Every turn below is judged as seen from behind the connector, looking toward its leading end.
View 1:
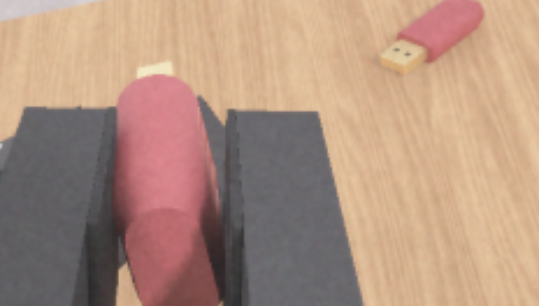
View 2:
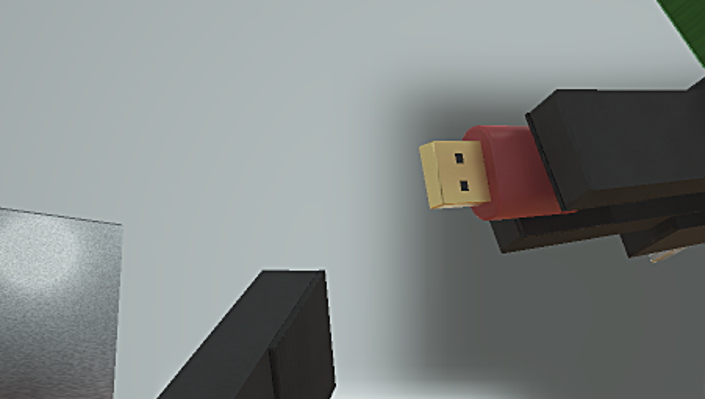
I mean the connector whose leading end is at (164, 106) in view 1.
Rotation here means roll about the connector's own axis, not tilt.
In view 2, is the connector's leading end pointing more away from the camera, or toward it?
Toward
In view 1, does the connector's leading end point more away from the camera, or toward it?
Away
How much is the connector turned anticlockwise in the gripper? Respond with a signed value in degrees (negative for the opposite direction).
14
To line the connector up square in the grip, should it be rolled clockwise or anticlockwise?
Clockwise
